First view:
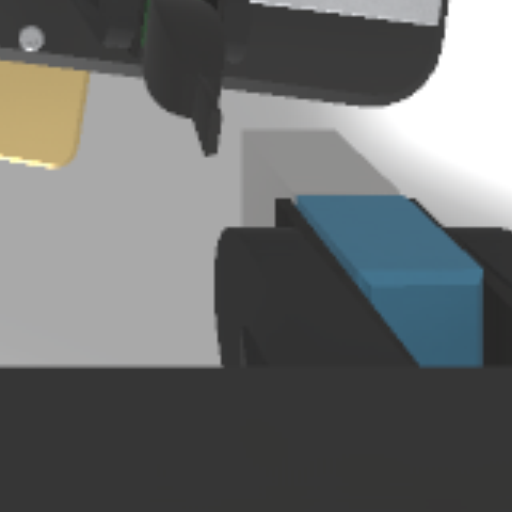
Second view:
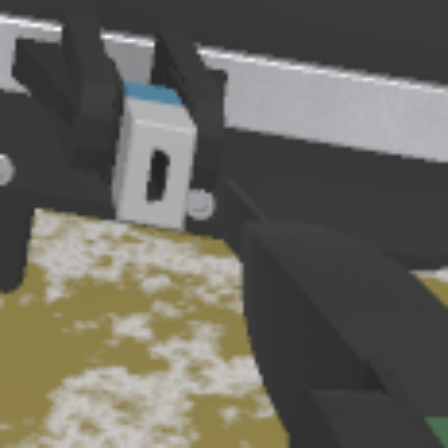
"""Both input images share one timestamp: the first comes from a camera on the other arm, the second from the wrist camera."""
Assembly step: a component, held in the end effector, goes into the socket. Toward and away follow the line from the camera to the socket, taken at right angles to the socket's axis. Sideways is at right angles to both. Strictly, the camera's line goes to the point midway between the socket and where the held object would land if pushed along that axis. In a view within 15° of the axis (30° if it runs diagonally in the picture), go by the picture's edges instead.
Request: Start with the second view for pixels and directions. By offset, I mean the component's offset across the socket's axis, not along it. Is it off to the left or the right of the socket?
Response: right

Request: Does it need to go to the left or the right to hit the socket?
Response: left

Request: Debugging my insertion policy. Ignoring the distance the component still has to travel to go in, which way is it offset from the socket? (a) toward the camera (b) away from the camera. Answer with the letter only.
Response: a

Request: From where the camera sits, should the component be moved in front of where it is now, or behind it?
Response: behind

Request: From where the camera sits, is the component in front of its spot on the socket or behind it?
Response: in front

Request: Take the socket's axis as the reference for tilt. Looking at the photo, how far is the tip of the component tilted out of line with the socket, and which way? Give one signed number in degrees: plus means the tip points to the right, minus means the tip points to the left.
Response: -5.6°

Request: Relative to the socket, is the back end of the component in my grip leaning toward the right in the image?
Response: Yes

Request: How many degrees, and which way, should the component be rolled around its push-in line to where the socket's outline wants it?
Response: 7.2° clockwise.

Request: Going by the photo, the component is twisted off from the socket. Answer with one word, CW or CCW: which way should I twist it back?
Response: CW

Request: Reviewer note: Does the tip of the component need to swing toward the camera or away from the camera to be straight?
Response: The tip needs to swing 5.0° away from the camera.

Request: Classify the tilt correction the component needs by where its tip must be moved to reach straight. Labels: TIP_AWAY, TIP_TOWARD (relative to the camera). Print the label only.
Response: TIP_AWAY
